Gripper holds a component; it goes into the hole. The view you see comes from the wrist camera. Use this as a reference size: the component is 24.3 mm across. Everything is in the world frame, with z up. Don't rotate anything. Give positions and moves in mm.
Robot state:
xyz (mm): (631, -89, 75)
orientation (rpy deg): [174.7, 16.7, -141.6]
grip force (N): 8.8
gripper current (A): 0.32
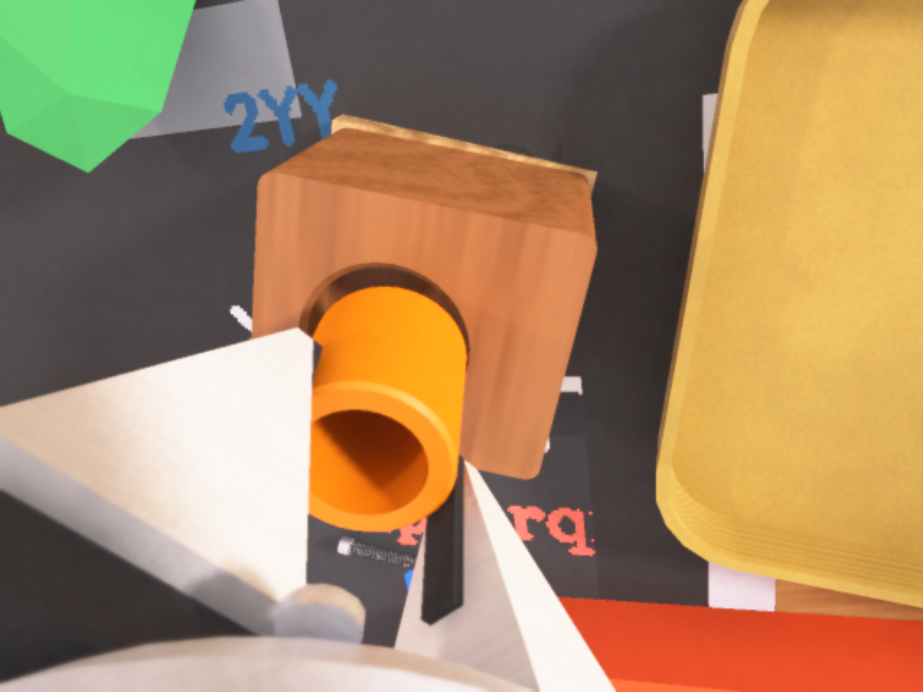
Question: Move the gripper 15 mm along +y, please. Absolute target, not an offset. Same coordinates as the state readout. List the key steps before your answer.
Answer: Now at (631, -89, 75)
Move by (0, 15, 0)
x: 631 + 0 = 631
y: -89 + 15 = -74
z: 75 + 0 = 75
Answer: (631, -74, 75)
